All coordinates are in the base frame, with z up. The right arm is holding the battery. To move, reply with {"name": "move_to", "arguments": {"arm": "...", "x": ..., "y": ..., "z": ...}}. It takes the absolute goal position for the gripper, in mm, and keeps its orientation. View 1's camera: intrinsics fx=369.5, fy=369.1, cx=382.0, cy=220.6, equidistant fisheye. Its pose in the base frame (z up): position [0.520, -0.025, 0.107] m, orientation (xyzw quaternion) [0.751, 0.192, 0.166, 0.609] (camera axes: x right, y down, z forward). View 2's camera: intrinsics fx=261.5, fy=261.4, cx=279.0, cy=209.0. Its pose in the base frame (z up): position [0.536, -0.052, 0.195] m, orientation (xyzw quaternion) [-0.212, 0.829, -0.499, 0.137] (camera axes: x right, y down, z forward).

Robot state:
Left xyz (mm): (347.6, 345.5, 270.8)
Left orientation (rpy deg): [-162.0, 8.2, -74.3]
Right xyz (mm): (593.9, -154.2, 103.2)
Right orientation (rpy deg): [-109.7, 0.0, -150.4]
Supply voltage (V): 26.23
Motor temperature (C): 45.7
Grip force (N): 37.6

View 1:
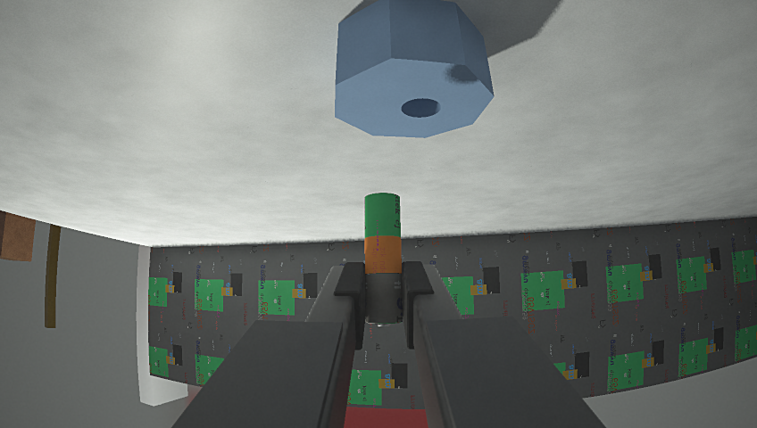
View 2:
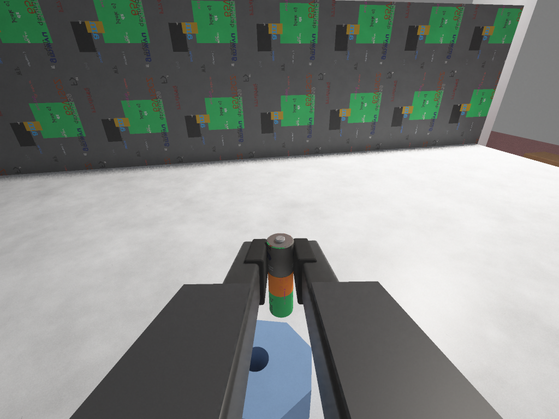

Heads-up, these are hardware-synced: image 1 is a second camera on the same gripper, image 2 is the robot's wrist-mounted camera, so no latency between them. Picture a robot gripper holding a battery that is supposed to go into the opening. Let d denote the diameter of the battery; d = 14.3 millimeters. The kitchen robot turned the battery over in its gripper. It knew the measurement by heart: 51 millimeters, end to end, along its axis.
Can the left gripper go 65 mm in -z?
{"name": "move_to", "arguments": {"arm": "left", "x": 347.6, "y": 345.5, "z": 205.8}}
